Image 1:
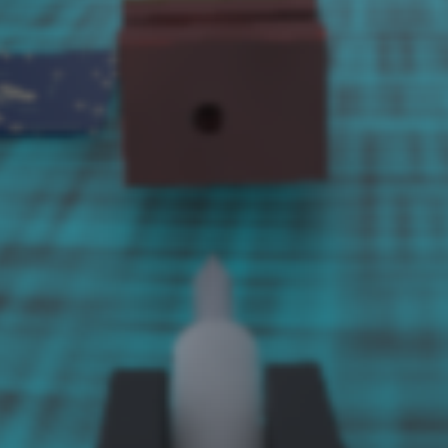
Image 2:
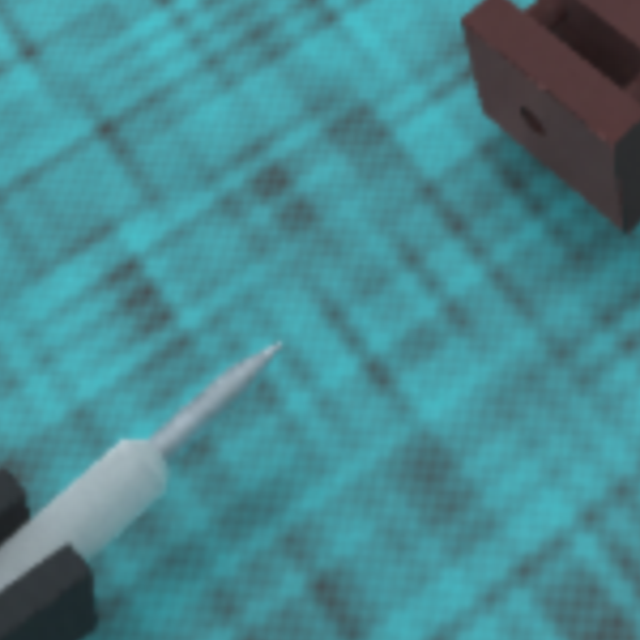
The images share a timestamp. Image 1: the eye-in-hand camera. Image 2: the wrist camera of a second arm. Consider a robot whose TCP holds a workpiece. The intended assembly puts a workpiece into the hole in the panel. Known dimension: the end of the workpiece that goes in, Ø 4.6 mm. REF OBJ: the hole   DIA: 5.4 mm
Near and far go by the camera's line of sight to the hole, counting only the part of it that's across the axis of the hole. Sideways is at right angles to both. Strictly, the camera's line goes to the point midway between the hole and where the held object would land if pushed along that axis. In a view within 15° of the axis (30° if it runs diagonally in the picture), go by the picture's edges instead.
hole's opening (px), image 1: (208, 118)
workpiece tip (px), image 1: (212, 258)
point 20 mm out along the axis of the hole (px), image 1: (210, 171)
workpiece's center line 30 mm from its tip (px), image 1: (217, 397)
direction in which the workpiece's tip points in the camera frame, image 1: [0.01, -0.22, 0.98]
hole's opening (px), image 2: (532, 121)
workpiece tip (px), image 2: (280, 344)
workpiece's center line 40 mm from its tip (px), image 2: (22, 573)
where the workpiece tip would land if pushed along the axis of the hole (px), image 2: (531, 120)
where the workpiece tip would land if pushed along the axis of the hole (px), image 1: (208, 118)
